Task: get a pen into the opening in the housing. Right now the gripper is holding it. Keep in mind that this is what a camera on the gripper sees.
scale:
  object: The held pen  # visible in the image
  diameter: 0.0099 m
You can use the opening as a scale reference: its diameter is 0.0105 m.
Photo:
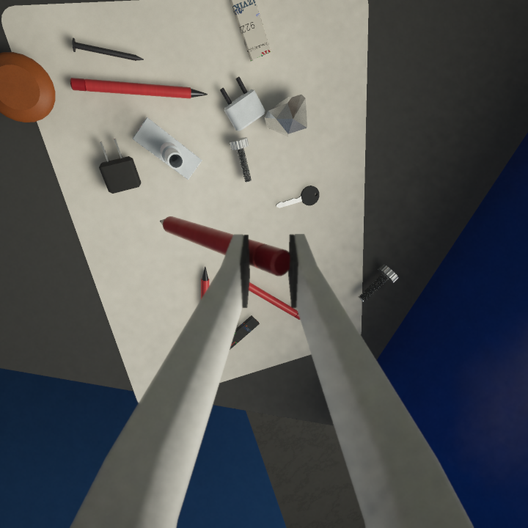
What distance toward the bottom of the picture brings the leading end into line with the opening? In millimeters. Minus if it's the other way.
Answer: -26.0
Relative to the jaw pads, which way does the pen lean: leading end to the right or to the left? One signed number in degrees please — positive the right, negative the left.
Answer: -37.4
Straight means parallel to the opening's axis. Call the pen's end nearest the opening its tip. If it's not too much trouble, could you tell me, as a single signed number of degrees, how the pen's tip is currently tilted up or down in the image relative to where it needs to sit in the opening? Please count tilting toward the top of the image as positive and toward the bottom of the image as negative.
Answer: -6.2°
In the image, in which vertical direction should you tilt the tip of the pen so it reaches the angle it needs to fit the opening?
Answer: Up
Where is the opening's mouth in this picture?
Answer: [175, 161]
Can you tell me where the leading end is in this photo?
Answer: [160, 221]
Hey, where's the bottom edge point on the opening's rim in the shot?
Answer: [176, 167]
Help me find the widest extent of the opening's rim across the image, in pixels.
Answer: 14 px
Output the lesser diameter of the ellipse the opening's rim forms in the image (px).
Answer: 13 px
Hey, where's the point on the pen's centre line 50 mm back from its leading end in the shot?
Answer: [196, 233]
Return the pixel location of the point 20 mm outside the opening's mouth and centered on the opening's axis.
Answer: [178, 164]
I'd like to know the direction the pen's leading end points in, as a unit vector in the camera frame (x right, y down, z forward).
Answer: [-0.59, -0.22, 0.77]
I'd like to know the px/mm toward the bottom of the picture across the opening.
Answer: 1.3
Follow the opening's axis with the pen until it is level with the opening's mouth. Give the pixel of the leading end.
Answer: [155, 194]
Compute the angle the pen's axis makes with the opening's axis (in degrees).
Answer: 19.9°
